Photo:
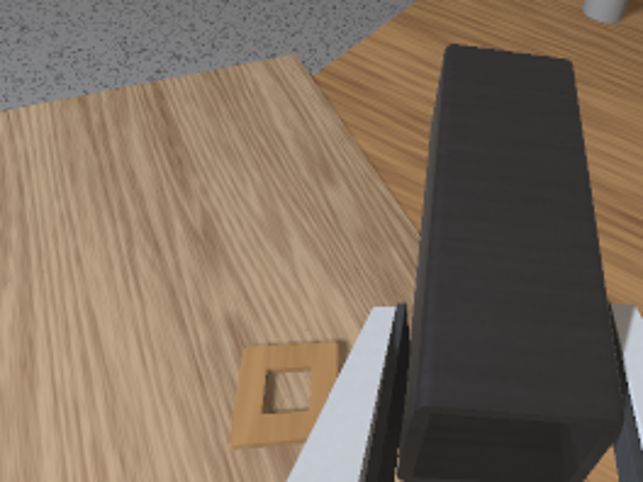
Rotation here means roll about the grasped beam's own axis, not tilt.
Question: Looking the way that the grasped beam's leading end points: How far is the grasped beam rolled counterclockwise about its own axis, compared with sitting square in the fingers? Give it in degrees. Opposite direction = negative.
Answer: -11
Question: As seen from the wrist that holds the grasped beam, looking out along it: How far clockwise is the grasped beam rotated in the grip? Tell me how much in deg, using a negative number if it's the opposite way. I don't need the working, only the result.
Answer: +11
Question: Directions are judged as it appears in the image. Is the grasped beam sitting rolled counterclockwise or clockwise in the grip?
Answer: Clockwise
